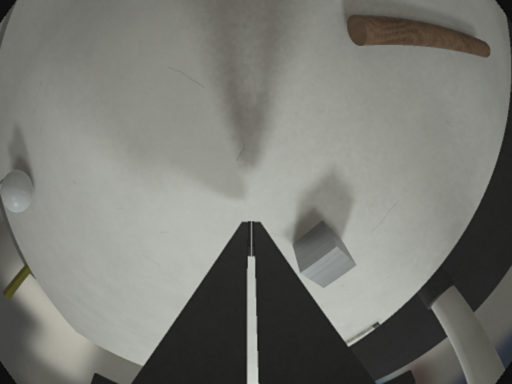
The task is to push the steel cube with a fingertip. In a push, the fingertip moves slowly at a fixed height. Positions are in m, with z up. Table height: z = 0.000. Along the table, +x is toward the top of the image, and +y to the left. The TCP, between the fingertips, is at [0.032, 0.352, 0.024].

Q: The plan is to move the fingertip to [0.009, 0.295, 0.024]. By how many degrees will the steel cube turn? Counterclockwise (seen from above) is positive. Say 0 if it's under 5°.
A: -33
